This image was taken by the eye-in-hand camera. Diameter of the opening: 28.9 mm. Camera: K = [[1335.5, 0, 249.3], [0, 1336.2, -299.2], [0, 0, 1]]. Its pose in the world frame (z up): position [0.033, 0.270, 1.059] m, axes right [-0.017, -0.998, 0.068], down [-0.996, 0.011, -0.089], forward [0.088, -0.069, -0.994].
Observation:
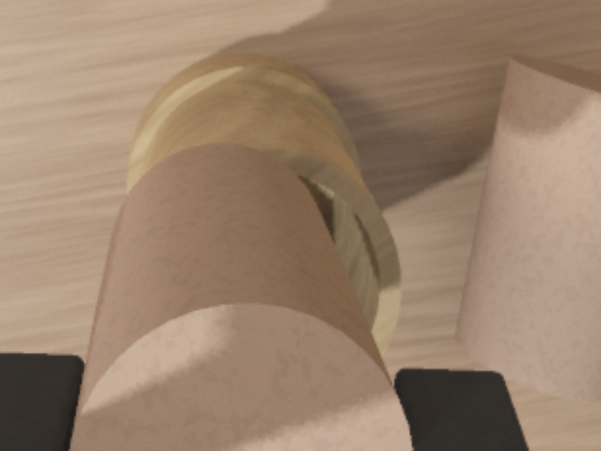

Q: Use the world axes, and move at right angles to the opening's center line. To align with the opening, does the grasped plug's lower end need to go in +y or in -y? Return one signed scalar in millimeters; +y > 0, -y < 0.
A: -7
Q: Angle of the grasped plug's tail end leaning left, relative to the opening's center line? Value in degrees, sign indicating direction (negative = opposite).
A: 1.2
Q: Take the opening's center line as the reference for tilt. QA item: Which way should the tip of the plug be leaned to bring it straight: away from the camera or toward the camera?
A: The tip should be leaned 5.8° away from the camera.
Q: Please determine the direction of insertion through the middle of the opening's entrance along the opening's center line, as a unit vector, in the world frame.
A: [0.00, 0.00, -1.00]
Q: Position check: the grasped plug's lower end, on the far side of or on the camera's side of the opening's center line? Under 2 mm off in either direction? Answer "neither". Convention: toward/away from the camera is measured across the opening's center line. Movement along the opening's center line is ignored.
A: Camera's side
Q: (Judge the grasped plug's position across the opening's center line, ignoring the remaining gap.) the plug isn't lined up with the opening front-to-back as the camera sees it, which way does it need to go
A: back, away from the camera
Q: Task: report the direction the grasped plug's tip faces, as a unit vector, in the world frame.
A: [0.10, 0.00, -0.99]
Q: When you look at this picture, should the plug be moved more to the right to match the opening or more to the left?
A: right
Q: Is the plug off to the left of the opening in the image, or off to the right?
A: It's off to the left.
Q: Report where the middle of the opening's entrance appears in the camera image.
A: (268, 287)
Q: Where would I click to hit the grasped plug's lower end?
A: (218, 250)
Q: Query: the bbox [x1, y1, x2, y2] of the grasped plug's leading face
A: [110, 143, 325, 358]
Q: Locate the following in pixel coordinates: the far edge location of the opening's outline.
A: (290, 401)
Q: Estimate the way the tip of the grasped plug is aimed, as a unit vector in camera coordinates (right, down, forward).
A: [-0.07, -0.01, 1.00]
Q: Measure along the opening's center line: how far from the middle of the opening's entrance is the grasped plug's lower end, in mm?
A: 10 mm
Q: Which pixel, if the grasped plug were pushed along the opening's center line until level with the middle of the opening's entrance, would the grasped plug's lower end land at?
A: (214, 225)
